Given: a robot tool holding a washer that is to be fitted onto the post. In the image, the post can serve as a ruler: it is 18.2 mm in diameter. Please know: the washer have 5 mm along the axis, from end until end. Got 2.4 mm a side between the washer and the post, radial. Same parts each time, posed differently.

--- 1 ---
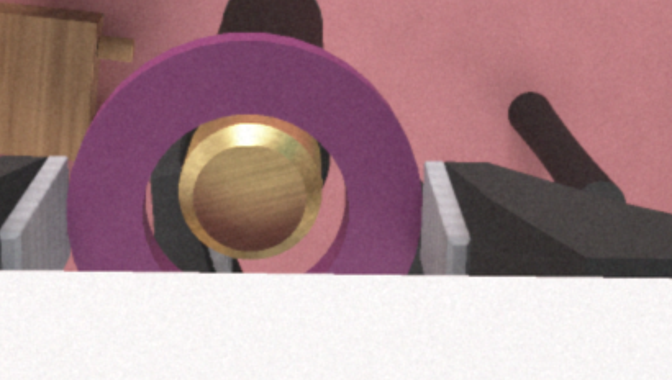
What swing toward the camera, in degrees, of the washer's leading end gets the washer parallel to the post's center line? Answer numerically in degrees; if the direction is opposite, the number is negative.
1

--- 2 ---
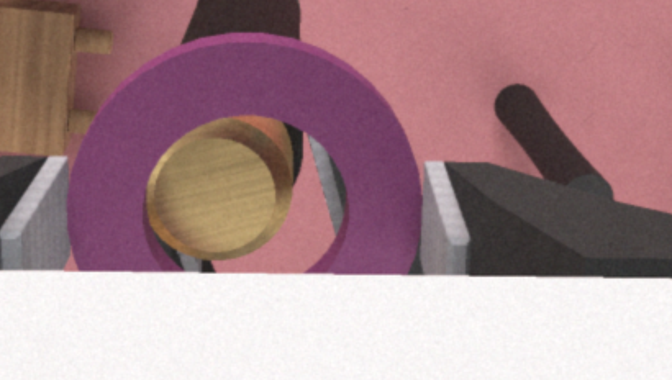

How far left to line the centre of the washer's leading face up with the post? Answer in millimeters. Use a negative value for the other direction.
3.7

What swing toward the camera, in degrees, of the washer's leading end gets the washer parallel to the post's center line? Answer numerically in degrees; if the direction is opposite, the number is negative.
0

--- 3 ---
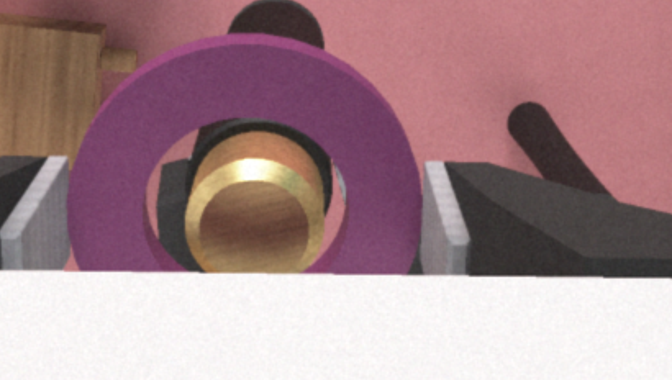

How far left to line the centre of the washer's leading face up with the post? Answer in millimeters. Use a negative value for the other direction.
-1.4

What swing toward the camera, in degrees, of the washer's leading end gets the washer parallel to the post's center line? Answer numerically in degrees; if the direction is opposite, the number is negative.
-2

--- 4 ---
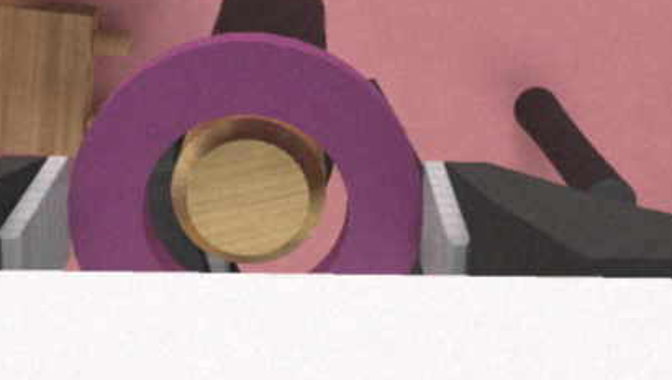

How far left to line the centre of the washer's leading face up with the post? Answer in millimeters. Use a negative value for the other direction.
0.0

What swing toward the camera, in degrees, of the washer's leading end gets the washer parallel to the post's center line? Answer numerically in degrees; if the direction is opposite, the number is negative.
0

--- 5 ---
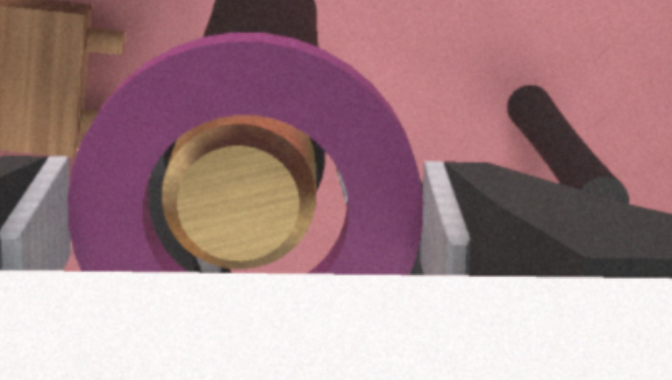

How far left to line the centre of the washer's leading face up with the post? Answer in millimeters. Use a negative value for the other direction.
1.0

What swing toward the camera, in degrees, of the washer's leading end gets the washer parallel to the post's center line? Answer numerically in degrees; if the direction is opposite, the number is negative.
0

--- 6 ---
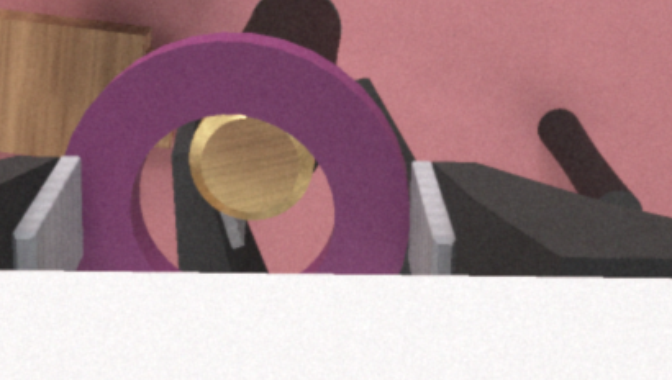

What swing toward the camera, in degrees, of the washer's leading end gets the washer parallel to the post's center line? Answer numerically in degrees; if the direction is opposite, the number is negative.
-2

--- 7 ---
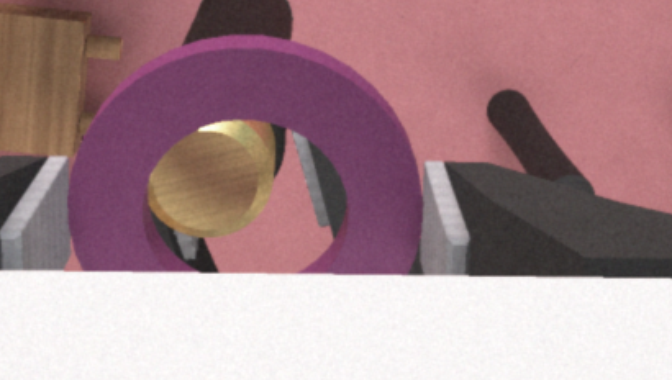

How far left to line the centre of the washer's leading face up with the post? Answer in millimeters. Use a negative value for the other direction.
5.5

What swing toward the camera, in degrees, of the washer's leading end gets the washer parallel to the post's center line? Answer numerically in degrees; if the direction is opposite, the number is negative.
-6

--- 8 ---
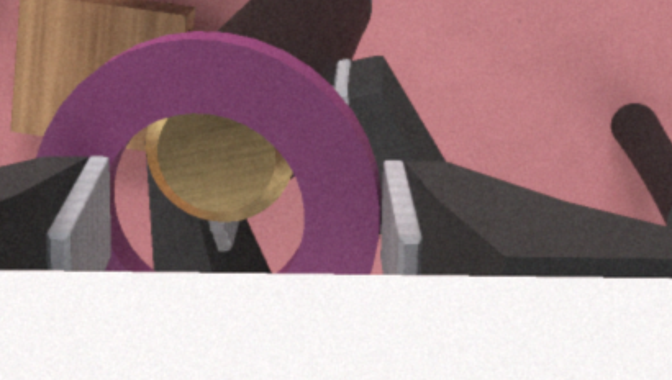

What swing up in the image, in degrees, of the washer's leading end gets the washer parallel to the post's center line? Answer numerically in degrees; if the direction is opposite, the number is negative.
0
